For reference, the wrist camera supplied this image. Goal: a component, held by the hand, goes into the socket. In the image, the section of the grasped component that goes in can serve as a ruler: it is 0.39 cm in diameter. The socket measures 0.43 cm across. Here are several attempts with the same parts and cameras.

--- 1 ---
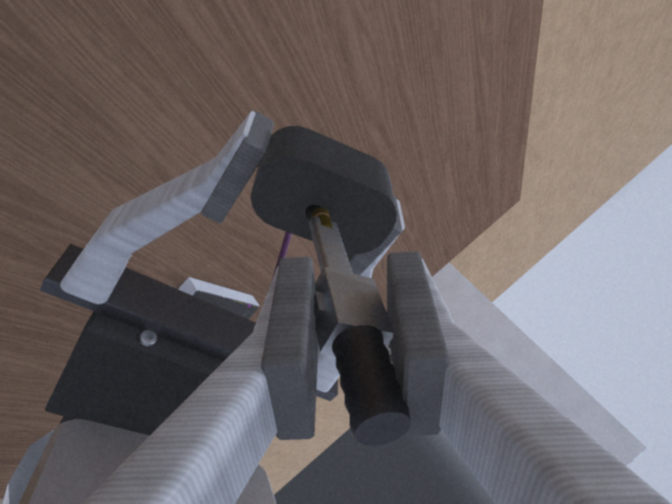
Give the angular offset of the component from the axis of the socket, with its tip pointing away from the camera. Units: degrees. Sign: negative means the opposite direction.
+1
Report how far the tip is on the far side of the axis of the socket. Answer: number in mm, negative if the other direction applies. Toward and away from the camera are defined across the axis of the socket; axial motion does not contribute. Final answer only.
0
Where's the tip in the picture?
(319, 212)
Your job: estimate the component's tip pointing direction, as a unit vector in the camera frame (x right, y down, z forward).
[-0.19, -0.61, 0.77]
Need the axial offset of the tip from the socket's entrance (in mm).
0 mm

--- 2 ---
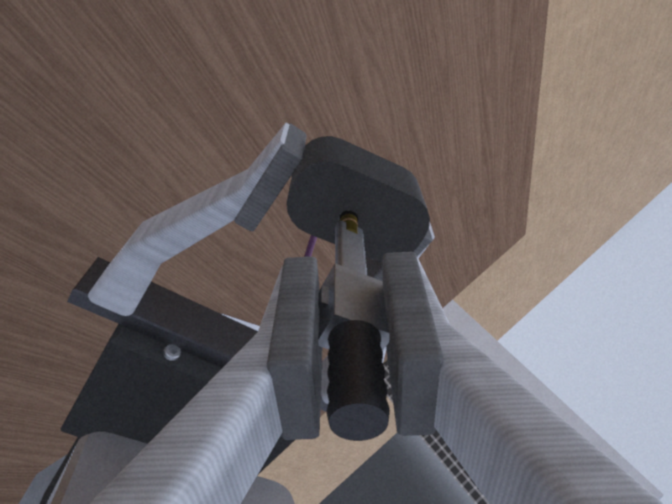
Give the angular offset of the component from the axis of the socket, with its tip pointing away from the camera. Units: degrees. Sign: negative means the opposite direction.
0
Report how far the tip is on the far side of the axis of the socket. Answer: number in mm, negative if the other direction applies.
0
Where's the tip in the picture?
(348, 219)
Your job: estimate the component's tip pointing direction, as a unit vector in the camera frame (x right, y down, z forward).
[0.00, -0.56, 0.83]
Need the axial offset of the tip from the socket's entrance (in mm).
0 mm

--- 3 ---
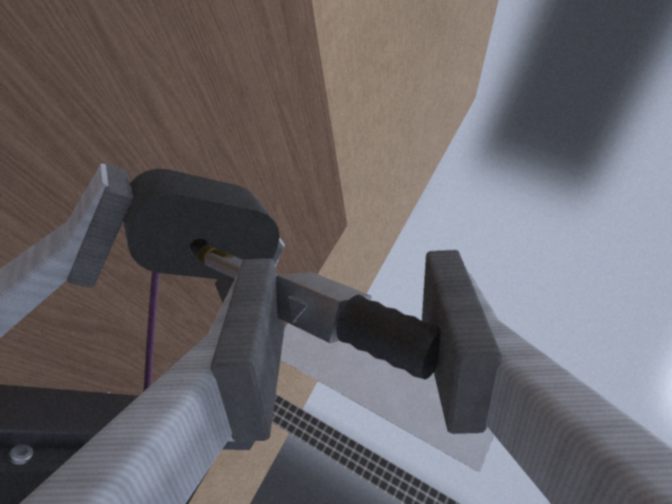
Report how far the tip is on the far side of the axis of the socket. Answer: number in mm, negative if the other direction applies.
-2
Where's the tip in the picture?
(202, 253)
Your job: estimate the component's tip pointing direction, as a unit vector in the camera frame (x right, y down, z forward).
[-0.80, -0.28, 0.53]
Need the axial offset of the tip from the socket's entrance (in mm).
6 mm

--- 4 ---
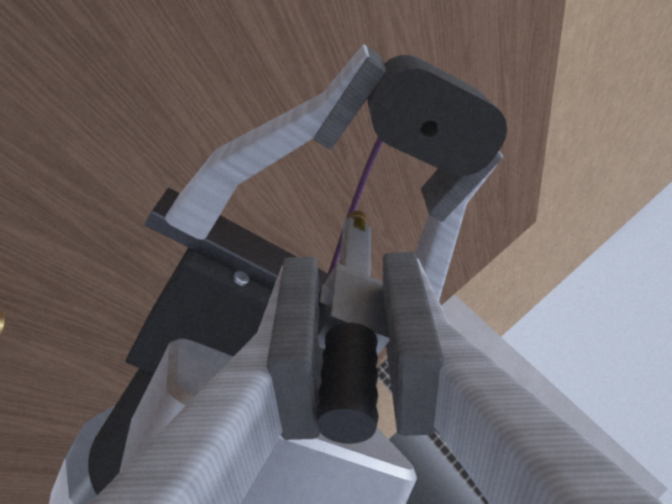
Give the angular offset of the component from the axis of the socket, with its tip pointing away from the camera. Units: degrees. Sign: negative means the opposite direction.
-1
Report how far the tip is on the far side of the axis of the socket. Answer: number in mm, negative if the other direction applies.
+8
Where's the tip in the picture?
(357, 215)
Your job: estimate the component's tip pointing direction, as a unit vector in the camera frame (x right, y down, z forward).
[0.07, -0.58, 0.81]
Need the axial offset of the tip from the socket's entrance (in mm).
16 mm

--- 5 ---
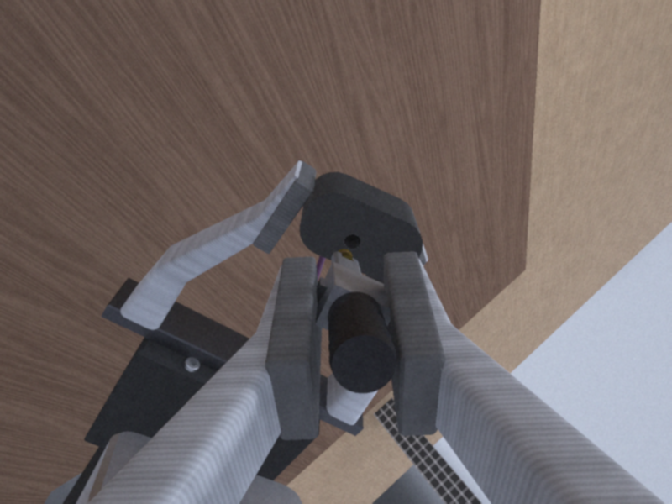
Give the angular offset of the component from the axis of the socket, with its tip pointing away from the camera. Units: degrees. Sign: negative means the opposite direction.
+15
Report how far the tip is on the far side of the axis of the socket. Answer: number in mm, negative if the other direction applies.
-3
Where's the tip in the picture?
(343, 255)
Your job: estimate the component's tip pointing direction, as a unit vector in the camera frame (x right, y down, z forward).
[-0.03, -0.24, 0.97]
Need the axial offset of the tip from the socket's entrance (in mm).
13 mm

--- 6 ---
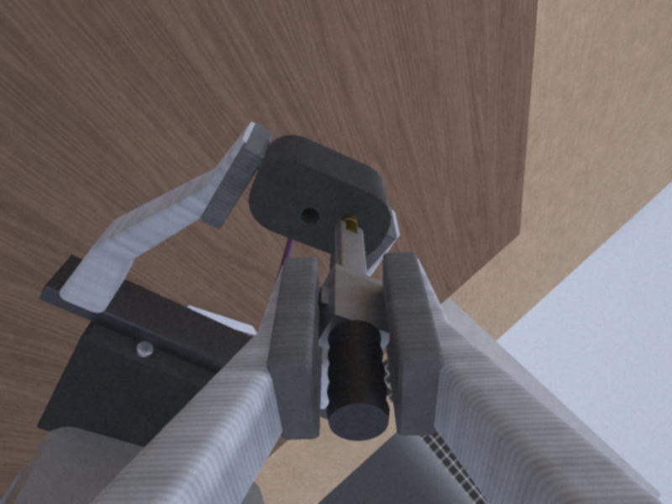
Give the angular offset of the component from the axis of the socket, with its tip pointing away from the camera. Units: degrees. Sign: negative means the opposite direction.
0
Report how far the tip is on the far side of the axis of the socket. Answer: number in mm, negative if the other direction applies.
0
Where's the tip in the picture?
(348, 219)
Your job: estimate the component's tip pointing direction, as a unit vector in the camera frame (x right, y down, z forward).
[0.00, -0.56, 0.83]
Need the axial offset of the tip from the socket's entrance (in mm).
2 mm

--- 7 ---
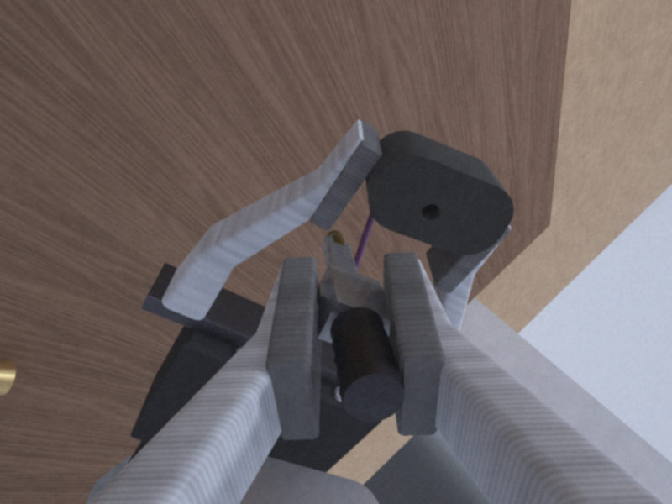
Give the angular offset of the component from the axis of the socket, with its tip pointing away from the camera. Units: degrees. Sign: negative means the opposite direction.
+8
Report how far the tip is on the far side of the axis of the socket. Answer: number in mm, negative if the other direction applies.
+1
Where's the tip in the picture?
(334, 236)
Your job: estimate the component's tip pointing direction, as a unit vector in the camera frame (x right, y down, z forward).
[-0.10, -0.41, 0.90]
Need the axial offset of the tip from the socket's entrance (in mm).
0 mm

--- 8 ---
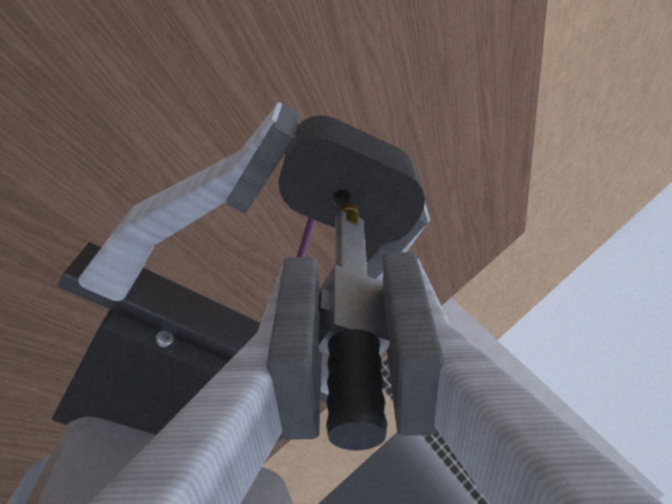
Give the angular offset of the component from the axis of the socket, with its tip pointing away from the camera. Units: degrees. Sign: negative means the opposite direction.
-7
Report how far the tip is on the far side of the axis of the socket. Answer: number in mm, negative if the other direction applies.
+2
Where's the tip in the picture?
(348, 206)
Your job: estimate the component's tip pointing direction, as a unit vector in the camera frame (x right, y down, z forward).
[0.00, -0.65, 0.76]
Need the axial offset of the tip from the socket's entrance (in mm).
1 mm
